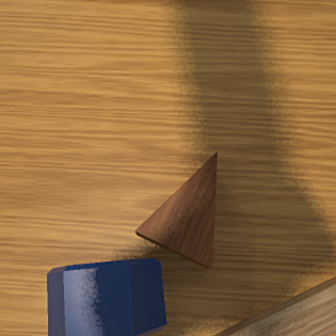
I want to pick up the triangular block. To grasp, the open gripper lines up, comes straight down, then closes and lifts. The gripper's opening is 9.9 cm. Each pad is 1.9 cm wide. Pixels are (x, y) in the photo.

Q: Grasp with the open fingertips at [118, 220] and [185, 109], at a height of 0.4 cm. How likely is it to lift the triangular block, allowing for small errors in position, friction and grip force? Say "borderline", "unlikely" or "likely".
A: unlikely
